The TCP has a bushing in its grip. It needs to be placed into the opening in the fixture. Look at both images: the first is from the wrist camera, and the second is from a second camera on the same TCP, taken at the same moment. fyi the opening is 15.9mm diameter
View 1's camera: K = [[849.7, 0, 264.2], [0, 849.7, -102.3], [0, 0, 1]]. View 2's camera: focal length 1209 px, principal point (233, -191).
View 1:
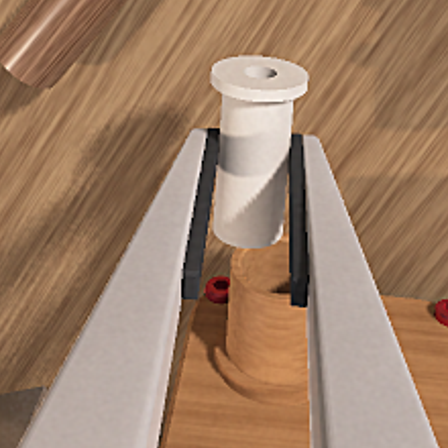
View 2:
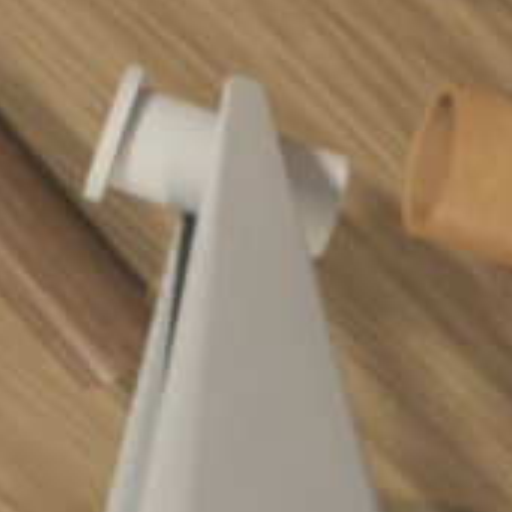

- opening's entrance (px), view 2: (428, 155)
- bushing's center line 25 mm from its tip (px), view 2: (136, 139)
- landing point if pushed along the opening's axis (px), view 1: (244, 284)
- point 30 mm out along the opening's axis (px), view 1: (295, 114)
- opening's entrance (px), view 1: (283, 264)
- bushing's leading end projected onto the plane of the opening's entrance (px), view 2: (416, 231)
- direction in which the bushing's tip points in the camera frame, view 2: [0.95, 0.32, -0.02]
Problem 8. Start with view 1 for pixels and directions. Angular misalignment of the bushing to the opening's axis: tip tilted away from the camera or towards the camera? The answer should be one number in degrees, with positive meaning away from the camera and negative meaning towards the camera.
-4
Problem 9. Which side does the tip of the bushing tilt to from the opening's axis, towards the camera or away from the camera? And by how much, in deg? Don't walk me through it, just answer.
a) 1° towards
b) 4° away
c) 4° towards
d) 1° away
c
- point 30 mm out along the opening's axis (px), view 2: (200, 87)
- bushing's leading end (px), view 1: (247, 229)
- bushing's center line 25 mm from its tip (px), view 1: (258, 93)
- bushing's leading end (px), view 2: (331, 206)
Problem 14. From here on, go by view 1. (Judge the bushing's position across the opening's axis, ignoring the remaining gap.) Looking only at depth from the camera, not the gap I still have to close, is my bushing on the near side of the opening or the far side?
It's on the near side.
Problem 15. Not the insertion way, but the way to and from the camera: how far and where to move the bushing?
7 mm farther from the camera
